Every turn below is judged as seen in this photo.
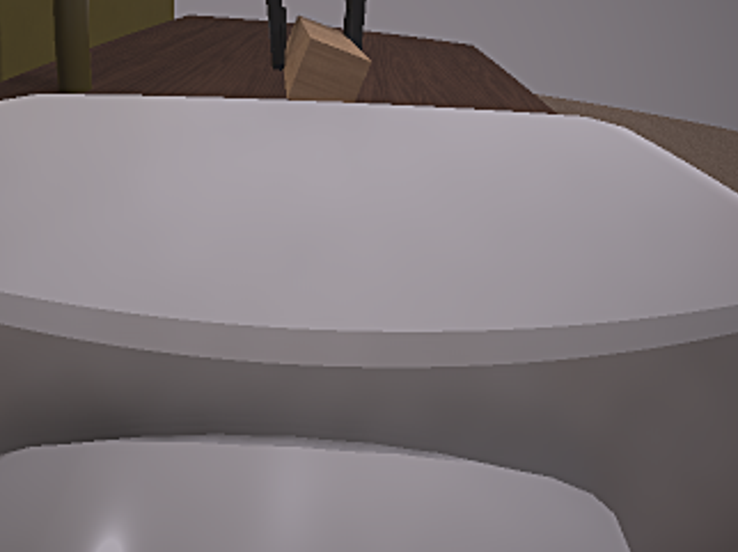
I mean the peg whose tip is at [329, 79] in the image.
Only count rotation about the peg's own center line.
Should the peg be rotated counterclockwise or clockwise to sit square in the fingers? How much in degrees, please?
Counterclockwise, 18.2°
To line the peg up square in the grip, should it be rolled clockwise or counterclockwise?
Counterclockwise
